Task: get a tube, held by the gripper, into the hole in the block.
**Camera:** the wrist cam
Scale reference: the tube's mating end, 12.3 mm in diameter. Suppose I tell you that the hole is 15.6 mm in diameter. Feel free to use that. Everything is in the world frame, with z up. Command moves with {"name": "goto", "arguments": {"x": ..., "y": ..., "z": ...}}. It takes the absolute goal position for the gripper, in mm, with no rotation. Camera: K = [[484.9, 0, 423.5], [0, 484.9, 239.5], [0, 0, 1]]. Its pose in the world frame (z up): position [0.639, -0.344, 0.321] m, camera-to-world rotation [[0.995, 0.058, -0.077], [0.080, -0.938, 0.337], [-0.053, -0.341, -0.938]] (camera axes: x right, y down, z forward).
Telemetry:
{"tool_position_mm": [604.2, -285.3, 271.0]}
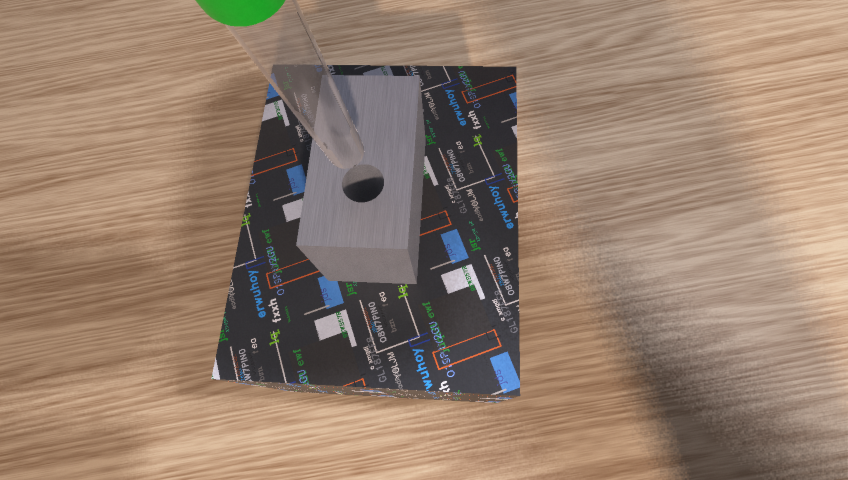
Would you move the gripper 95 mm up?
{"name": "goto", "arguments": {"x": 604.2, "y": -285.3, "z": 366.0}}
